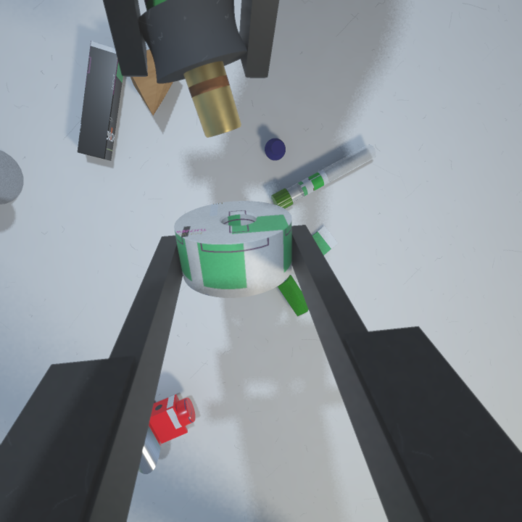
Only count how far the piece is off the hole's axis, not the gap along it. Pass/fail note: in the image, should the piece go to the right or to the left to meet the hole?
To the right

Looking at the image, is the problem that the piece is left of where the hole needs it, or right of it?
It's left of it.

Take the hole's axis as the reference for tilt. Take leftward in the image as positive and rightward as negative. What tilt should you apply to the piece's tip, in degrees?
13.4°
